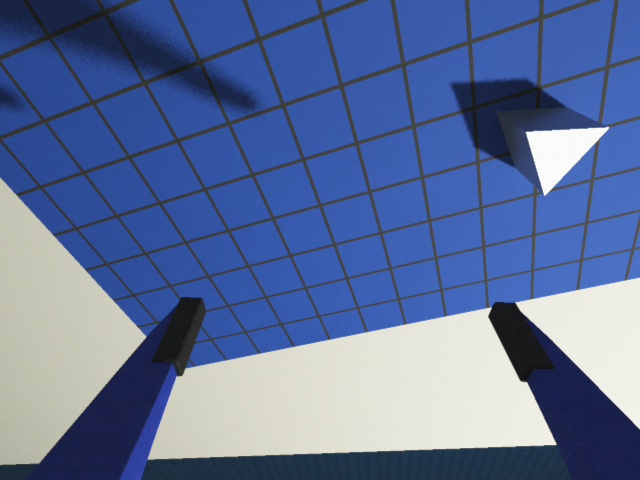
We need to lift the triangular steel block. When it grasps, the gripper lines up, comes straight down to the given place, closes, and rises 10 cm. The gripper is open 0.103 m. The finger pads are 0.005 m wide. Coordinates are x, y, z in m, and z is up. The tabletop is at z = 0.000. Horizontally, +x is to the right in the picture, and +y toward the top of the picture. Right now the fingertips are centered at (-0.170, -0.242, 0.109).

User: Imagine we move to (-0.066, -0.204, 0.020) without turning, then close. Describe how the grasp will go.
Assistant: It's held firmly, and lifts cleanly.
